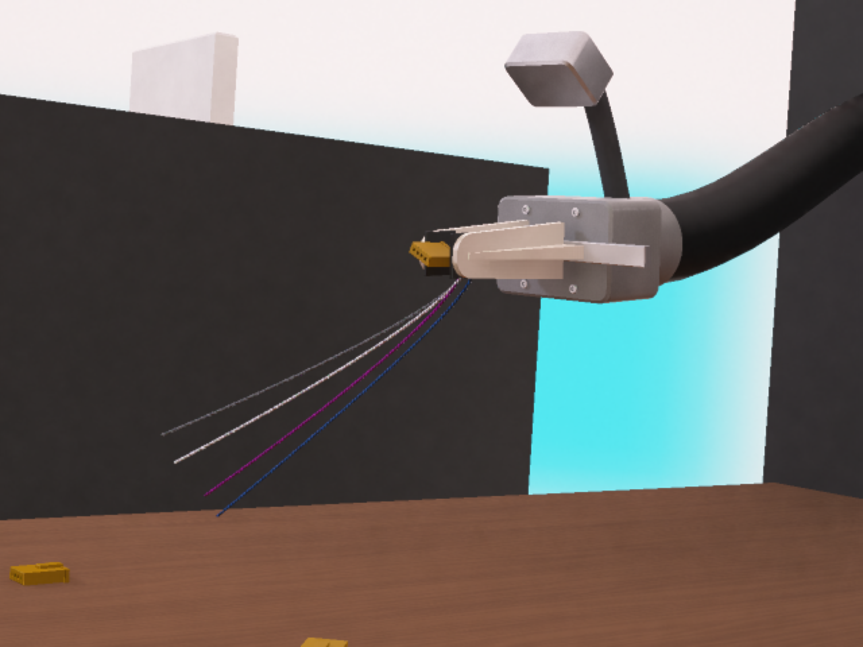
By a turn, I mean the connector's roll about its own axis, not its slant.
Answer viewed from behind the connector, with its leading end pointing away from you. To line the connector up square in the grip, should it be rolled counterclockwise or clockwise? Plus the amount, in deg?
24 degrees clockwise
